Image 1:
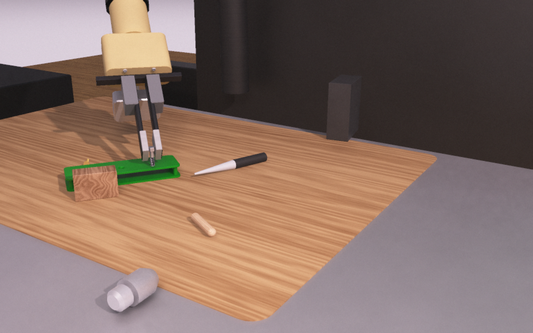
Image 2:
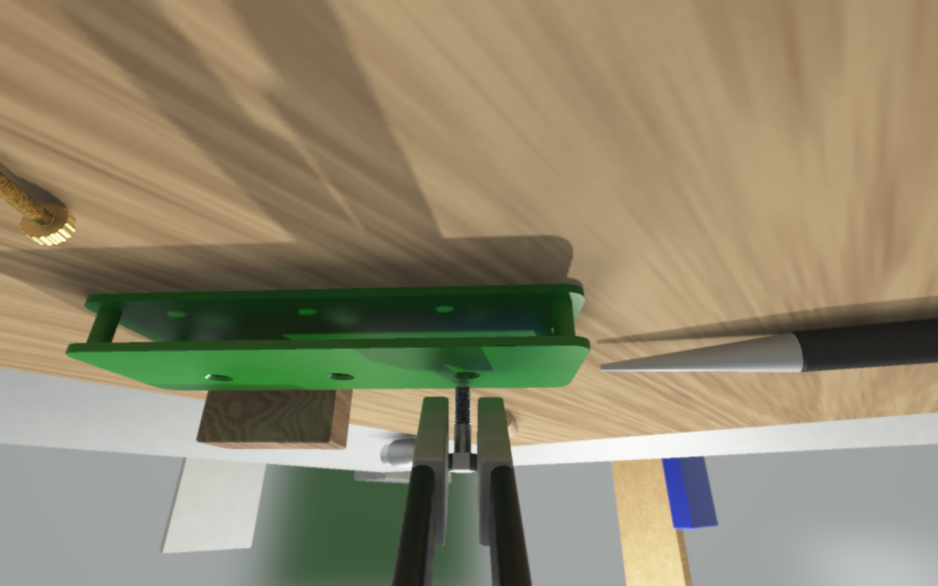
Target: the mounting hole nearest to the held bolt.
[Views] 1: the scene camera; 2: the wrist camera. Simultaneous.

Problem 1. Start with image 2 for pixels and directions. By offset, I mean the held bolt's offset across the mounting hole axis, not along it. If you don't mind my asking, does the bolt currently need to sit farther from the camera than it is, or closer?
closer
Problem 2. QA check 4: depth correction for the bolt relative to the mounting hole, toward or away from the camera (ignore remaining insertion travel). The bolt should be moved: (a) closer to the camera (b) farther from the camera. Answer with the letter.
a
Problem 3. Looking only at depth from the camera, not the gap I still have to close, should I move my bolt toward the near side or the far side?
Toward the near side.
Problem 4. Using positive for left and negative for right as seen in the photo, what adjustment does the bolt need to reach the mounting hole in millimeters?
-0.9 mm
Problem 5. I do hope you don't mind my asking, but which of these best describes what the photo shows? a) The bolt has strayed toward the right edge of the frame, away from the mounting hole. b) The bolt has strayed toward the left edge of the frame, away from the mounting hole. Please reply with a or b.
b
